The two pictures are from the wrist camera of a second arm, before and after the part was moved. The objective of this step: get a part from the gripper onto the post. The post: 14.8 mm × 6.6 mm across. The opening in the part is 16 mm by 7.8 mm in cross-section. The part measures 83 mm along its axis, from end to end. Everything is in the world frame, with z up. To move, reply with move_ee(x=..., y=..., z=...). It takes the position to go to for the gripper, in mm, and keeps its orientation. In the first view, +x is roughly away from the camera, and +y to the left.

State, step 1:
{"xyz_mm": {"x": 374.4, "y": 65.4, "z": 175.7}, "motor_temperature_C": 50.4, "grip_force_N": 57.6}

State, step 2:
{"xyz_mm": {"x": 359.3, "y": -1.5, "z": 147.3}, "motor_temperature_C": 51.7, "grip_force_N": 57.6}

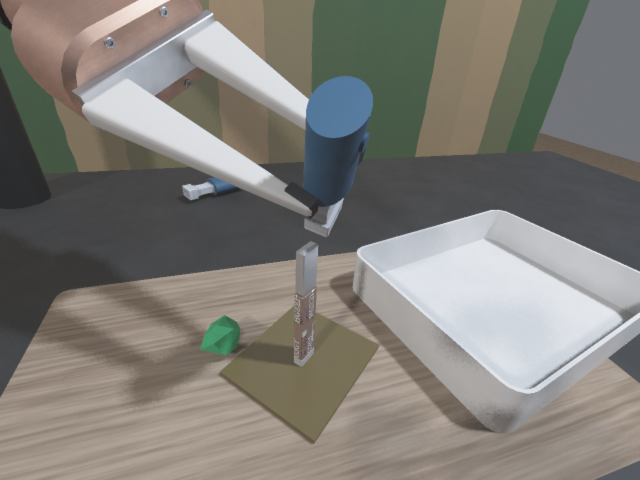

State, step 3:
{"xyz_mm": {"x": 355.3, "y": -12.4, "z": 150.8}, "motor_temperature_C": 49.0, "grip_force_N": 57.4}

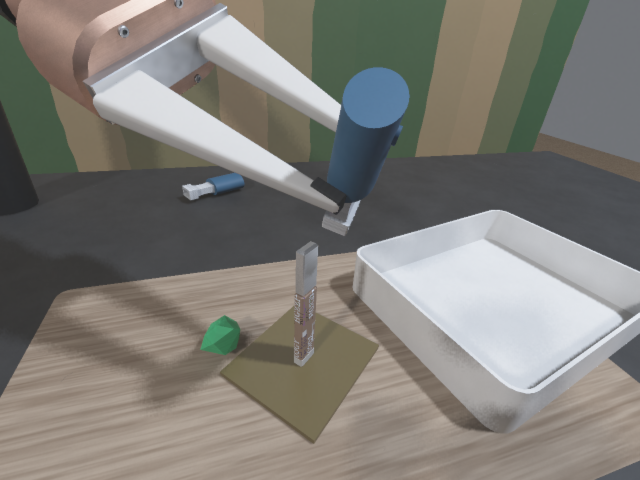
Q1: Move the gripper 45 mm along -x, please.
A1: move_ee(x=310.3, y=-12.4, z=150.8)
